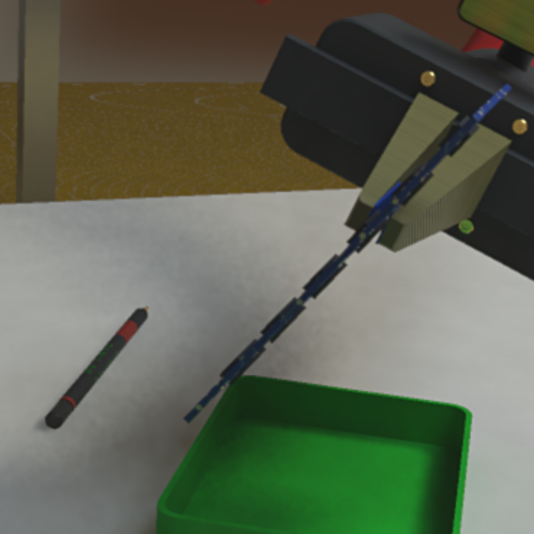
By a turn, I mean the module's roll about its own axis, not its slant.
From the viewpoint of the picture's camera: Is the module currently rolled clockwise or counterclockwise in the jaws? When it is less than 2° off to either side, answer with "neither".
Clockwise
